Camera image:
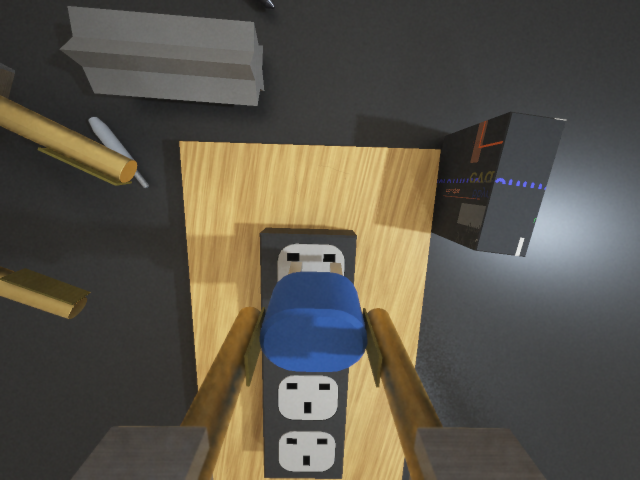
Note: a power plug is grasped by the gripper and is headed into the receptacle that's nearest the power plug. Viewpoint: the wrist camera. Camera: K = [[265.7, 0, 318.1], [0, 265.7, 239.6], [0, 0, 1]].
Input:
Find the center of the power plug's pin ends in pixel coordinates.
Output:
[315, 279]
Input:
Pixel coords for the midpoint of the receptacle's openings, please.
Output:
[311, 272]
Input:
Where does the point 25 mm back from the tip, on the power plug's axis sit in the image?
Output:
[314, 304]
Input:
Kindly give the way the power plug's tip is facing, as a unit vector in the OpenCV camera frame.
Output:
[0.01, -0.36, 0.93]
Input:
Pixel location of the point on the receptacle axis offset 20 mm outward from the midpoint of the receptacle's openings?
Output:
[310, 284]
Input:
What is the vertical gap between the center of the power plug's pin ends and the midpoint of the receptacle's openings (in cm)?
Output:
0.81
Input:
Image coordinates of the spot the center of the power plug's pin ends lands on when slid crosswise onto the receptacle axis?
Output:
[310, 277]
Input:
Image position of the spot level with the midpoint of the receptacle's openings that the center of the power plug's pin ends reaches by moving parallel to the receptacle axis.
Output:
[315, 275]
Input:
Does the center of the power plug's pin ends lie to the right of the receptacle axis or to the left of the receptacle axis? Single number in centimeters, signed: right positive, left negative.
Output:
+0.30
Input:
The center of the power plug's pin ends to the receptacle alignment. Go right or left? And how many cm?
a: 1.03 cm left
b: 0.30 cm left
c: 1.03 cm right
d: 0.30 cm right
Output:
b
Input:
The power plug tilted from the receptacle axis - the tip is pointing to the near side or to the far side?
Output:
Near side
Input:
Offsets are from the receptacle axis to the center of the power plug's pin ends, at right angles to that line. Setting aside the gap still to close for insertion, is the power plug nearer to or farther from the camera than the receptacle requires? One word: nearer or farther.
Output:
farther
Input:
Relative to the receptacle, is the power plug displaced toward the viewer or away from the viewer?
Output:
Away from the viewer
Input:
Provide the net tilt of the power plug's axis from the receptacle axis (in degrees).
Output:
9
